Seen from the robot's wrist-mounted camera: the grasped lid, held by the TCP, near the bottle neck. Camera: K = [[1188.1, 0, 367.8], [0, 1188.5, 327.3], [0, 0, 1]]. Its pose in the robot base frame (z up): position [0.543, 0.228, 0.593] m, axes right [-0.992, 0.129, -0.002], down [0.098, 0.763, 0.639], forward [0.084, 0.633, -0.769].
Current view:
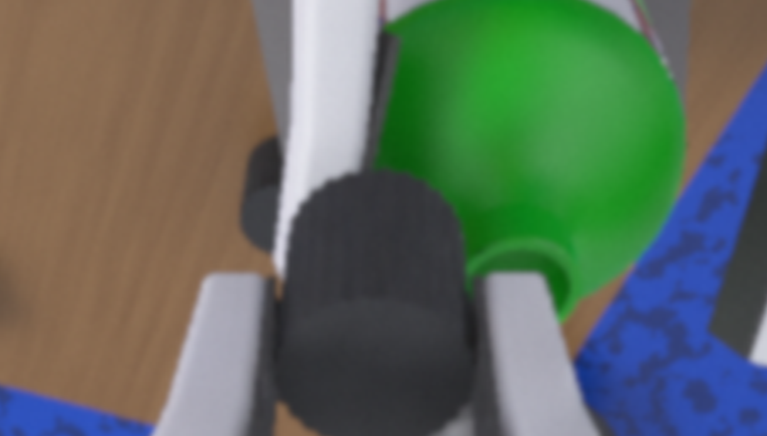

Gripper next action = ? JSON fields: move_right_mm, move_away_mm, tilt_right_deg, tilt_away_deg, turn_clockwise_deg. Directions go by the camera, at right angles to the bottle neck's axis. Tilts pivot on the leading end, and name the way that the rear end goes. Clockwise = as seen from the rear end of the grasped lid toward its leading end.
{"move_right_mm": 21.7, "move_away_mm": 12.0, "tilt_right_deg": 0, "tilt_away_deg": 0, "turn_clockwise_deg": 0}
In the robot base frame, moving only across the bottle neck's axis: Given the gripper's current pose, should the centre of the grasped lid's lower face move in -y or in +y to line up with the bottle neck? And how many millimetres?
+y, 12.5 mm
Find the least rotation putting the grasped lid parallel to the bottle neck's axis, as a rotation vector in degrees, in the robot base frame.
[0, 0, 0]
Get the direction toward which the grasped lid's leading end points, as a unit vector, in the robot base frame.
[0.00, 0.01, -1.00]
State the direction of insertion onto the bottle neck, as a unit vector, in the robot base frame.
[0.00, 0.00, -1.00]
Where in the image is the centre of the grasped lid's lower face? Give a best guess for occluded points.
[374, 243]
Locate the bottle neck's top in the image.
[517, 291]
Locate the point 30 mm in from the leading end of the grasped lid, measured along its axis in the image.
[374, 372]
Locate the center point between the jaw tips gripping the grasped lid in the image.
[374, 317]
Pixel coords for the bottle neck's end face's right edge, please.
[579, 286]
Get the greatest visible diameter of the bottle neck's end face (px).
124 px
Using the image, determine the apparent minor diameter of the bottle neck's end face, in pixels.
96 px
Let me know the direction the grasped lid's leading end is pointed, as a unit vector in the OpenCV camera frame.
[0.01, -0.63, 0.77]
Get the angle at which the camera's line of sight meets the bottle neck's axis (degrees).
38.5°
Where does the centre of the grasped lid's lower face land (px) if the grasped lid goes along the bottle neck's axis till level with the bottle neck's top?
[374, 242]
